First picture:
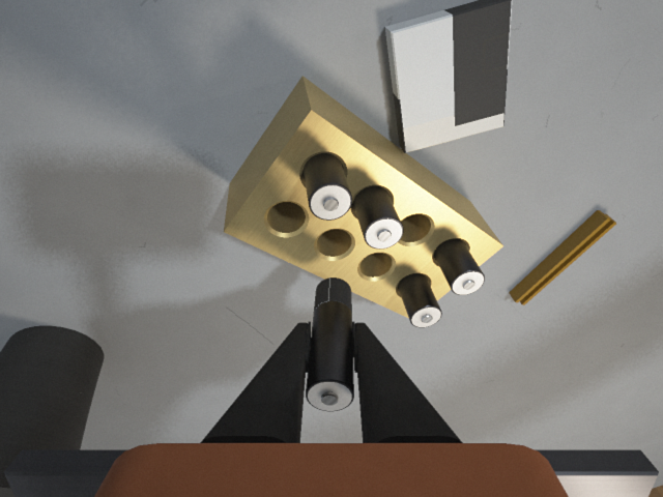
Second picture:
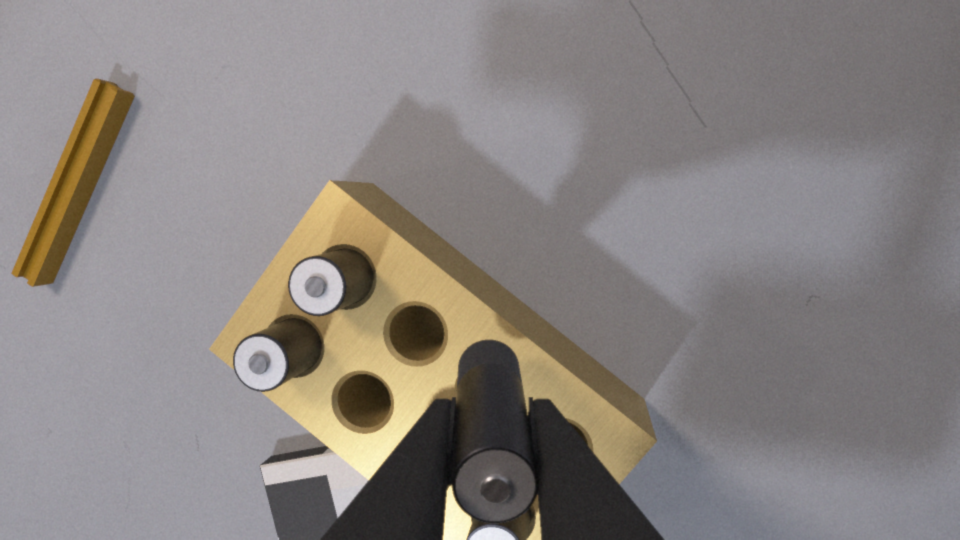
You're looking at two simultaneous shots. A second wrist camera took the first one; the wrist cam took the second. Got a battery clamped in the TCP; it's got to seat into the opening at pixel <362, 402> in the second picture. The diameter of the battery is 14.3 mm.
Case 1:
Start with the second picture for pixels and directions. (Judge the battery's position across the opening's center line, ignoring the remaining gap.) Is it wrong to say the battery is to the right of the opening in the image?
No
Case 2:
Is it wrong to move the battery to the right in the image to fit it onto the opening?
Yes
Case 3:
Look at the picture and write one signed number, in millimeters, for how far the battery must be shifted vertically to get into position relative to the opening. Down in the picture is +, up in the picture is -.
+14.6 mm
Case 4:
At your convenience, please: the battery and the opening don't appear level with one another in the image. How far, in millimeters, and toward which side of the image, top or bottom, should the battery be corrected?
Toward the bottom, 14.6 mm
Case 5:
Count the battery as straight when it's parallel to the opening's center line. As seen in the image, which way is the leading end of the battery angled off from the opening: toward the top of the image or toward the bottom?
top
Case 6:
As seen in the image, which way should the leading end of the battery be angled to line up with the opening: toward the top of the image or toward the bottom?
bottom
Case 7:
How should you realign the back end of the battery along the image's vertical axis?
Tilt it up
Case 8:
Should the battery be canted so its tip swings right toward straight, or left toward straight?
Right
